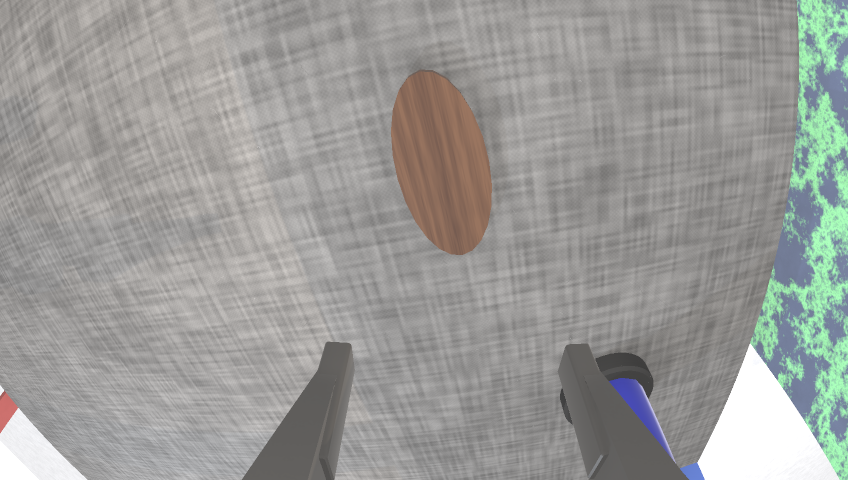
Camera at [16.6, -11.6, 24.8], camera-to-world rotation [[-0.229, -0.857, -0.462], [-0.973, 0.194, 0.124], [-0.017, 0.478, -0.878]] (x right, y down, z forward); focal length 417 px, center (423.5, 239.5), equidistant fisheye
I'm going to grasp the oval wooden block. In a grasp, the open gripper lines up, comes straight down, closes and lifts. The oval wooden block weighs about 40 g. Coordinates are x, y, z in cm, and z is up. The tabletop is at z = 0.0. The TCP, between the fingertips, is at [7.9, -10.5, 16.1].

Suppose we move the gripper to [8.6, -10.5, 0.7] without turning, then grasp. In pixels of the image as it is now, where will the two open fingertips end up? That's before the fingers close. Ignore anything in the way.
[391, 166] and [493, 168]

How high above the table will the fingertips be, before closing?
0.7 cm

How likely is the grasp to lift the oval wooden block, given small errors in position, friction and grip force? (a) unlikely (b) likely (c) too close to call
c
